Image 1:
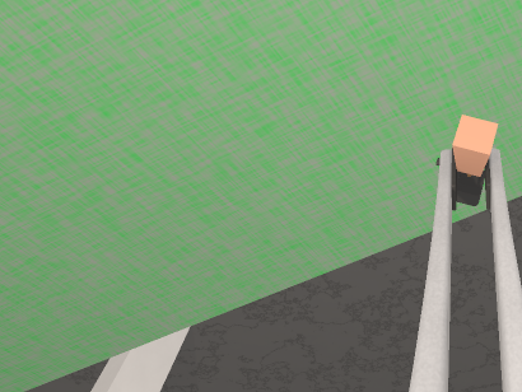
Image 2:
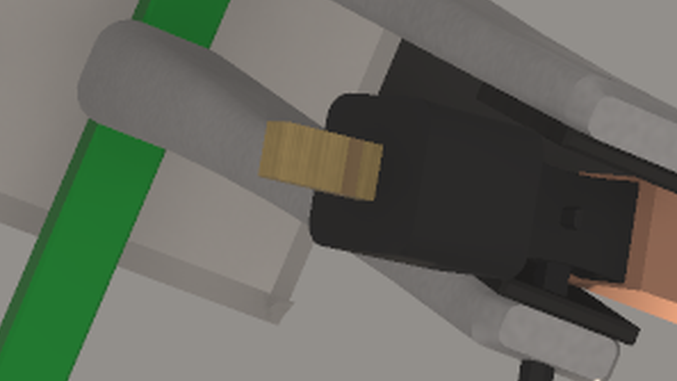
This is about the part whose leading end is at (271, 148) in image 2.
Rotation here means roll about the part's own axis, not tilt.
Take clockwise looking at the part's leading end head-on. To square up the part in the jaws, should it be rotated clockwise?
yes
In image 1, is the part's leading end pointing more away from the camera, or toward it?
away
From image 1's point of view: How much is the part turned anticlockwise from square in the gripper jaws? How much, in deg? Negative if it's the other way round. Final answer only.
-16
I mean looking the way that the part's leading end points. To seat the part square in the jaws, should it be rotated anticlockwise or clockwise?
anticlockwise
